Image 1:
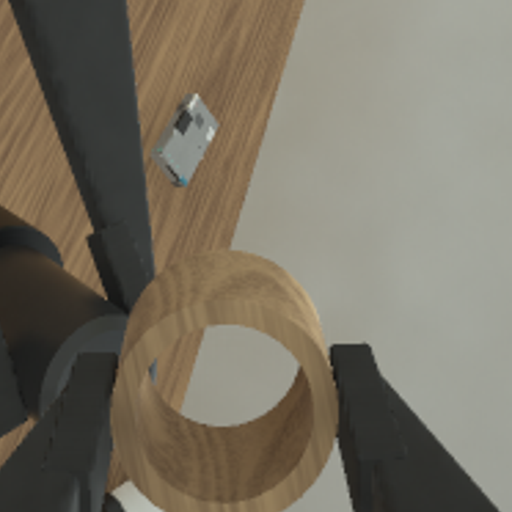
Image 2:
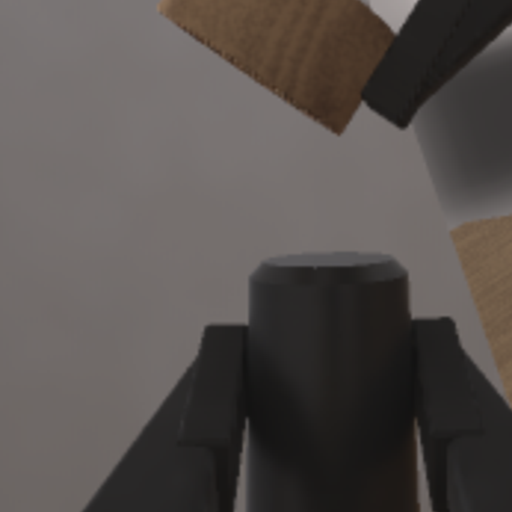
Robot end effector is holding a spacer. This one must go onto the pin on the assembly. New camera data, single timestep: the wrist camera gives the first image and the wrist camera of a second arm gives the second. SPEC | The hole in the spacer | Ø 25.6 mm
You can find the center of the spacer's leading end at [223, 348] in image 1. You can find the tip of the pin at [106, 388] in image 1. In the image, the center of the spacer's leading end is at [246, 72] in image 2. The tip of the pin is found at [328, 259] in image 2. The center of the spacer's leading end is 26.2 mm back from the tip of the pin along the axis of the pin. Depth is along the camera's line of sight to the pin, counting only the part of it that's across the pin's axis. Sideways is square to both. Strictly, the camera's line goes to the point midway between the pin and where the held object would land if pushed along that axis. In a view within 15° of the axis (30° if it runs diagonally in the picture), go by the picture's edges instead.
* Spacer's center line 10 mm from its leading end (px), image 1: [224, 387]
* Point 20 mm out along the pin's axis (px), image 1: [160, 439]
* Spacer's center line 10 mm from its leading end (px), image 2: [285, 15]
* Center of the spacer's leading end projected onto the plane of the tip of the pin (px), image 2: [244, 270]
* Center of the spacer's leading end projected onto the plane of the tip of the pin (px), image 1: [146, 298]
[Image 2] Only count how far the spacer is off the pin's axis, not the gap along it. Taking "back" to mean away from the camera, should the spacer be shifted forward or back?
back
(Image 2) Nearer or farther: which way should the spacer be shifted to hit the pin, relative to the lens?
Farther
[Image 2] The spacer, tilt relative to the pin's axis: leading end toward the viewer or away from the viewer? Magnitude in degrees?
3° away
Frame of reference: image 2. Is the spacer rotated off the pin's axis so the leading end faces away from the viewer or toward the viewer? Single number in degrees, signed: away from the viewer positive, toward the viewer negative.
3
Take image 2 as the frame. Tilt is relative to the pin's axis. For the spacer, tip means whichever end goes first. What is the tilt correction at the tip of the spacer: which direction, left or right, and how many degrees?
Right, 35°
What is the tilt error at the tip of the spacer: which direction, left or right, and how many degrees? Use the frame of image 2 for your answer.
Left, 35°
